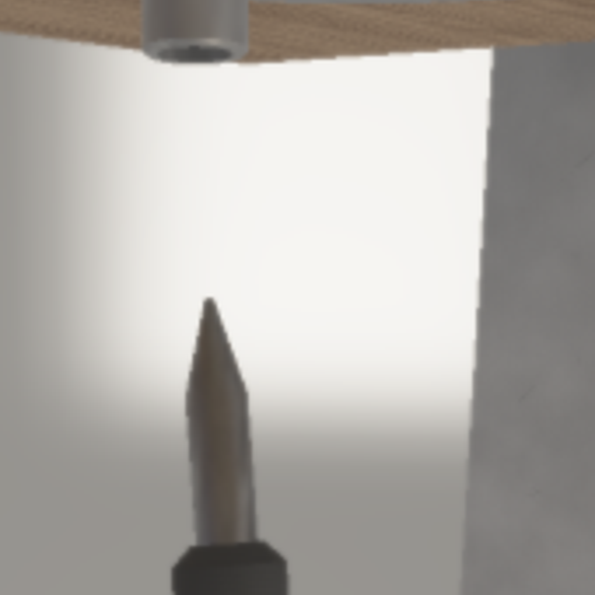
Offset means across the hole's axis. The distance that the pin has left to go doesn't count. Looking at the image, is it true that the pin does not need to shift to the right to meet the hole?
Yes

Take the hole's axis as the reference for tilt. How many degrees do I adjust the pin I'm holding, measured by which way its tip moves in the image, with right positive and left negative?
5°

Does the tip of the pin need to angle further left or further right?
Further right

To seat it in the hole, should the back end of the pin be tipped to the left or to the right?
left

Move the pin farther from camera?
No

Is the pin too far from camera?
Yes

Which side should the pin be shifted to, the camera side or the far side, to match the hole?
The camera side, 3 mm.
